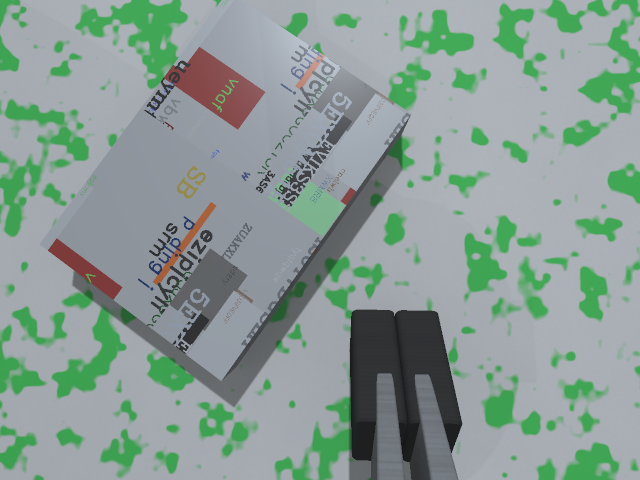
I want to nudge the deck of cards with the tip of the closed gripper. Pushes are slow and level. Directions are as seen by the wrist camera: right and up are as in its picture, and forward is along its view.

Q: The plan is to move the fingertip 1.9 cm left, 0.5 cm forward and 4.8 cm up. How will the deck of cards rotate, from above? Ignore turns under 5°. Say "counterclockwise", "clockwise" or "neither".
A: counterclockwise

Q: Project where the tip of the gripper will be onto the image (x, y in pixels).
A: (321, 156)

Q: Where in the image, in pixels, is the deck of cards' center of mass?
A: (232, 185)

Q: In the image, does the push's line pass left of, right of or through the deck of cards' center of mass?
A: Right of it

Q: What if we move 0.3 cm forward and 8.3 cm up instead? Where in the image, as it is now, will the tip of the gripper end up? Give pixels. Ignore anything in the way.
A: (389, 30)

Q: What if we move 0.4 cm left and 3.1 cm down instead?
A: (377, 448)

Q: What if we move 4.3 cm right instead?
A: (552, 332)

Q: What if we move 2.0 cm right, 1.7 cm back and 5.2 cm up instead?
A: (488, 124)
